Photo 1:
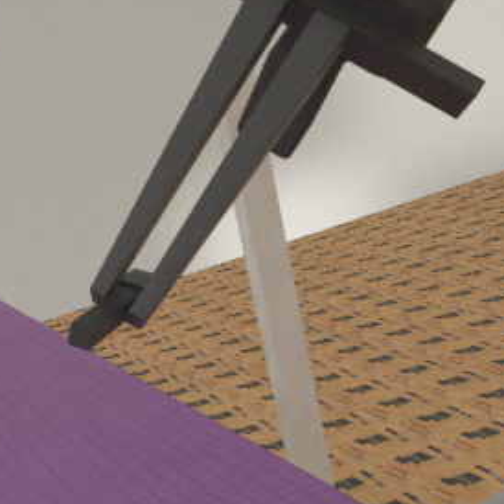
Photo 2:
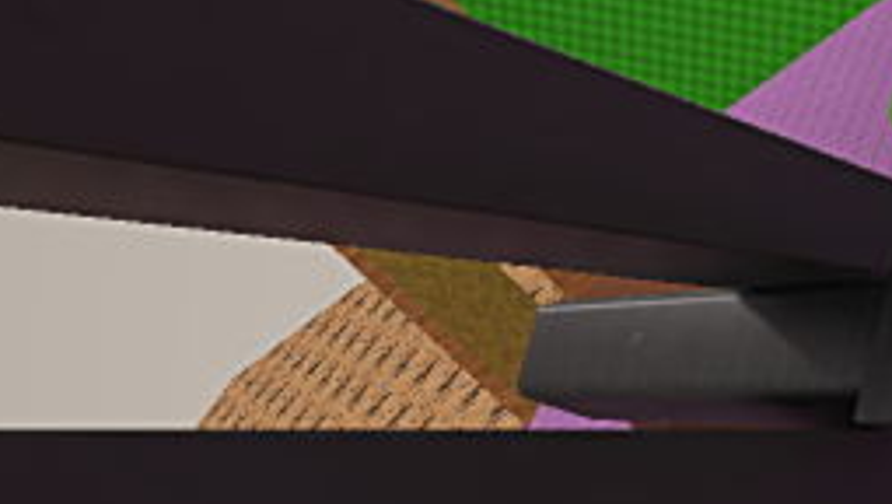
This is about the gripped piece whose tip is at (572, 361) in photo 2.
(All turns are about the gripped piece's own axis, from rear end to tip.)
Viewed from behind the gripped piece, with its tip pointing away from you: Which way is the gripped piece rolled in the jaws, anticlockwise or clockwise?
clockwise
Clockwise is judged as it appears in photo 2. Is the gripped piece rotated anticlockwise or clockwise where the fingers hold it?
clockwise
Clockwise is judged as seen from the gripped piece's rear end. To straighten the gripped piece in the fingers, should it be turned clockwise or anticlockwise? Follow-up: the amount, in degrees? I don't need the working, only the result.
16° anticlockwise
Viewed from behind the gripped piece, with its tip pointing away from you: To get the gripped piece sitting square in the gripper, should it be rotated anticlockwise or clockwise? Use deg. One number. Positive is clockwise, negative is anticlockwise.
-16
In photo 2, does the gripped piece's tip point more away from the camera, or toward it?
away
